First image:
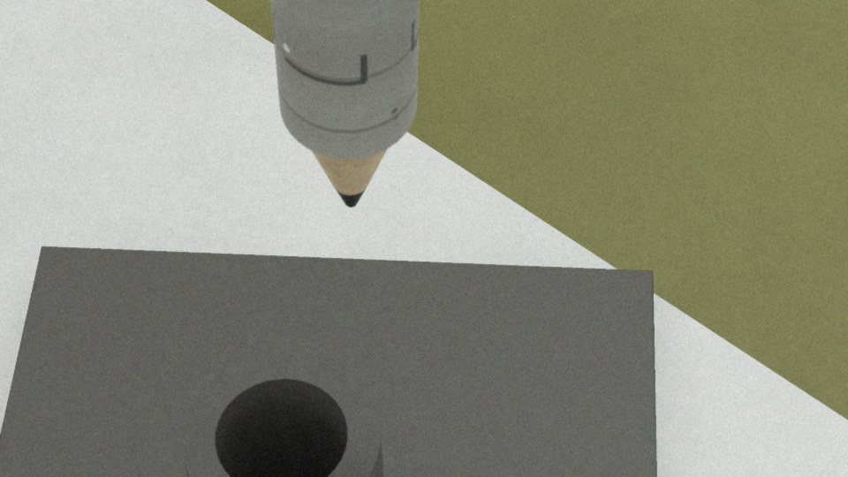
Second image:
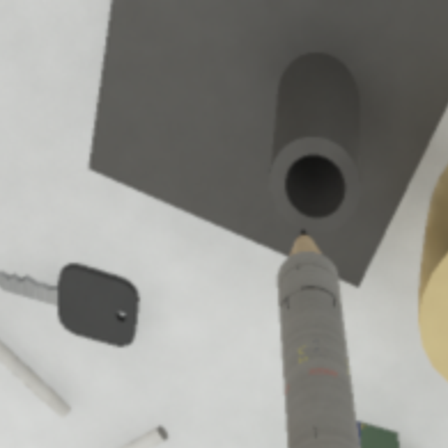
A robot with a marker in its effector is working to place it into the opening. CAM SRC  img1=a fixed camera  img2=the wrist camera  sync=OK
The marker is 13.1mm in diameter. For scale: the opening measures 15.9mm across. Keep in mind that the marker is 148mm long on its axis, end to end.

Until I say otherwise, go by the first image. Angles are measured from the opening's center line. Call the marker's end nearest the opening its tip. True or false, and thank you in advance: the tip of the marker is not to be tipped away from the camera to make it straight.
True
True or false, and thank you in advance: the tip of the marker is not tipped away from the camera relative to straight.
False
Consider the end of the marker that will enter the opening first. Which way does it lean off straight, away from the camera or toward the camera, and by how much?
Away from the camera, 5°
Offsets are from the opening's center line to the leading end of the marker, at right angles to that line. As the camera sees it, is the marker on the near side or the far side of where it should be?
the far side
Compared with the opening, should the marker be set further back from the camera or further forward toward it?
Further forward
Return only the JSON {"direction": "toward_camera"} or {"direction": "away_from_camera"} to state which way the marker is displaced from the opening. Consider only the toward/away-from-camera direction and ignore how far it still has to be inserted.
{"direction": "away_from_camera"}
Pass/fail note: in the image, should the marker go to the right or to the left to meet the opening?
To the left
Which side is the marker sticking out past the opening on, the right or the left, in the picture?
right
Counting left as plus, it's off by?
-10.6 mm
